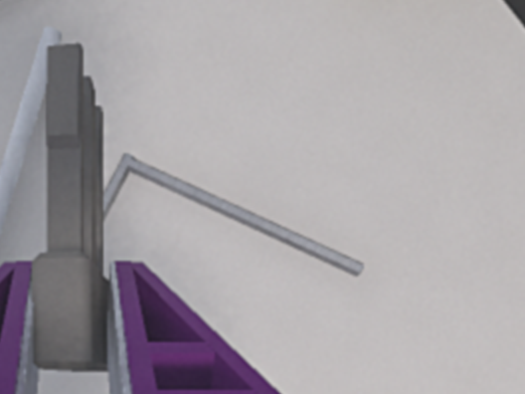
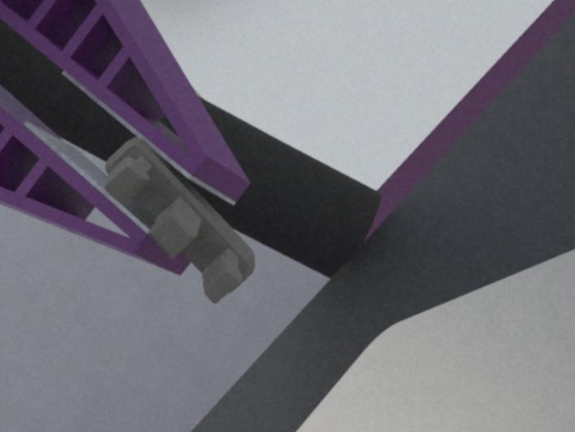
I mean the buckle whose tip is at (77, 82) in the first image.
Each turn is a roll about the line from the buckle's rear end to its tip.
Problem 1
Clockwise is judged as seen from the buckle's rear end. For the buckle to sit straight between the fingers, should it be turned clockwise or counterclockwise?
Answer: Clockwise

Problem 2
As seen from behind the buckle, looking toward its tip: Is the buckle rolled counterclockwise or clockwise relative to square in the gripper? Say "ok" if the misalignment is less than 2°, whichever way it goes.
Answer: Counterclockwise

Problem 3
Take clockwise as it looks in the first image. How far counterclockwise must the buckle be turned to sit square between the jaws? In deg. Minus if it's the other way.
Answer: -10
